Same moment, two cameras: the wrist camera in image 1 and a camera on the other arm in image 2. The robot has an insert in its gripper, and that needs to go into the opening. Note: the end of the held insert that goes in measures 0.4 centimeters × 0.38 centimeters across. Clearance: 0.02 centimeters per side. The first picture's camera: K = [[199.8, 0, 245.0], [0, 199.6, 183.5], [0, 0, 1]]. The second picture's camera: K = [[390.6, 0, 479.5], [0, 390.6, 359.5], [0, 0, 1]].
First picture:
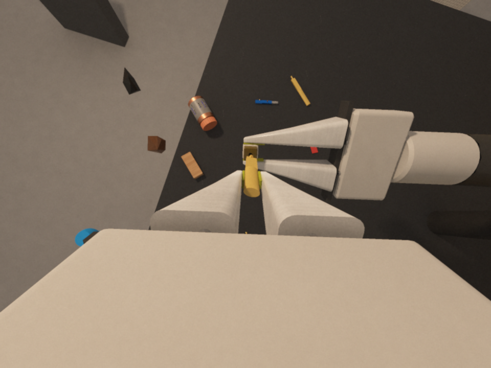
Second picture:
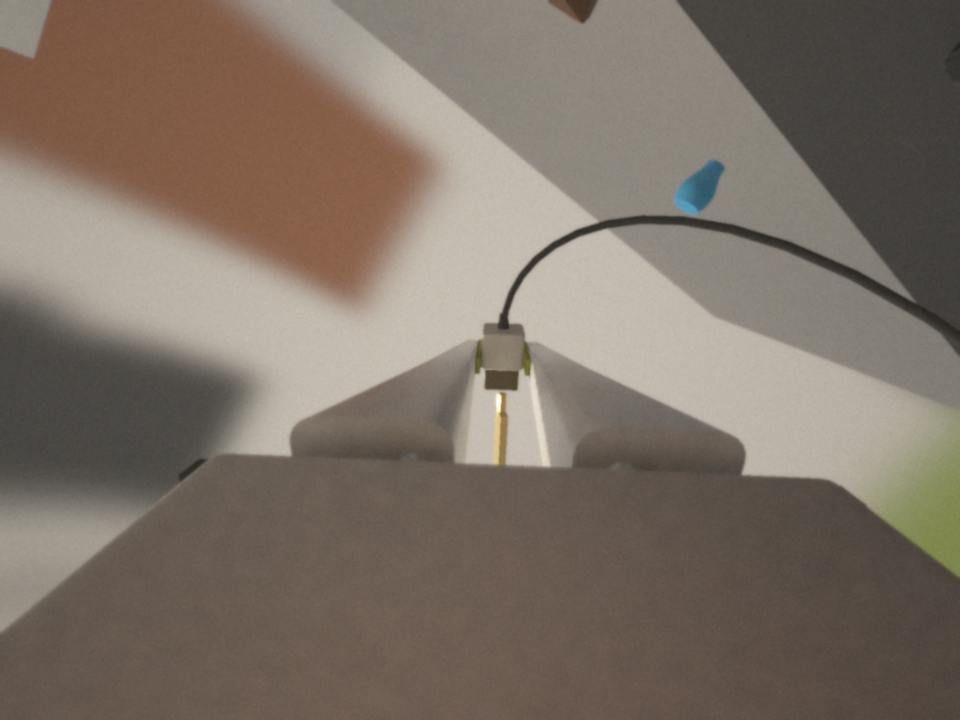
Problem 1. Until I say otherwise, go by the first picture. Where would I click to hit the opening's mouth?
(250, 154)

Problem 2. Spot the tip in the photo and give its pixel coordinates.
(251, 156)

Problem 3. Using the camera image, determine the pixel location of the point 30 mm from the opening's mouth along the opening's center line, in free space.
(250, 163)

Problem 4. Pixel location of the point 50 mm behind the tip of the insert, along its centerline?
(251, 173)

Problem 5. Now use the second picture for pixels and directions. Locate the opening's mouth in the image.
(500, 383)

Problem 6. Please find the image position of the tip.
(502, 393)

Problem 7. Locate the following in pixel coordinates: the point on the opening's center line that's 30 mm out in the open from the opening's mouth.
(498, 444)

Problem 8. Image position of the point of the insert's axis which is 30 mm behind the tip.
(499, 454)

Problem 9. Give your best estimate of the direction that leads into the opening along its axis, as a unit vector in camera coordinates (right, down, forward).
[0.02, -0.94, -0.34]

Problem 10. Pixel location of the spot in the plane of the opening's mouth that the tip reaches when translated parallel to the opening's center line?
(503, 385)

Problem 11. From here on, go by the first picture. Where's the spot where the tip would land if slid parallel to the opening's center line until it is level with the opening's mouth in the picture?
(251, 155)

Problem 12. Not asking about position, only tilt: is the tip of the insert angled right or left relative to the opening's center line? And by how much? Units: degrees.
0°

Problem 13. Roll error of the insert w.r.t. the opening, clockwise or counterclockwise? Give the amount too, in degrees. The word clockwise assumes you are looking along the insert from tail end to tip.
Unclear from this view: probably between 40° clockwise and 23° counterclockwise. A closer look or another angle would help.

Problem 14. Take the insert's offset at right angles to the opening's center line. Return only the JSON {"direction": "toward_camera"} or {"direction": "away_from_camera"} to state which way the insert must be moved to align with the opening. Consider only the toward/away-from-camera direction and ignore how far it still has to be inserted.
{"direction": "toward_camera"}

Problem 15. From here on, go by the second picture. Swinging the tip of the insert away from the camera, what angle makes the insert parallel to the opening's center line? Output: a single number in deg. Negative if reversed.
0
